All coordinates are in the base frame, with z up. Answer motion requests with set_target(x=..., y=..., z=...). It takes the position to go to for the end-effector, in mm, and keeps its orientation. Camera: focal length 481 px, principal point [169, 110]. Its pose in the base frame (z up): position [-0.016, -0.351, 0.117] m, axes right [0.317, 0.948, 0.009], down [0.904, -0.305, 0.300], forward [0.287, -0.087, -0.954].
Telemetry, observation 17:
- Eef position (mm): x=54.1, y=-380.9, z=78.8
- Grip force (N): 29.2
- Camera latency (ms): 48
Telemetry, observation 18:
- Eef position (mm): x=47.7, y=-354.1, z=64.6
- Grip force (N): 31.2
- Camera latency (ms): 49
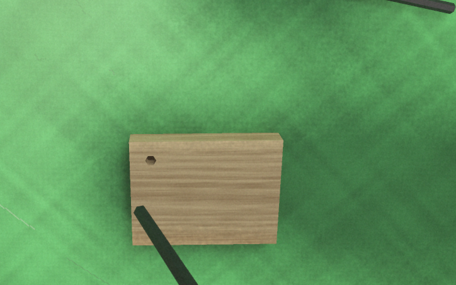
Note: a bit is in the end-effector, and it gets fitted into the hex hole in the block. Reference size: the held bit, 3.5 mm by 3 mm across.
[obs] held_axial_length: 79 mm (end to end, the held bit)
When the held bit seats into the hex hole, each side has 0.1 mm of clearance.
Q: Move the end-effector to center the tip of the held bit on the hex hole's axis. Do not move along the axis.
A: set_target(x=53.5, y=-354.6, z=64.6)

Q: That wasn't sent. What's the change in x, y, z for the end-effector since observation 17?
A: x=-6.4, y=26.8, z=-14.2

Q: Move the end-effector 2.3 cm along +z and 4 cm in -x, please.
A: set_target(x=7.7, y=-354.1, z=87.6)
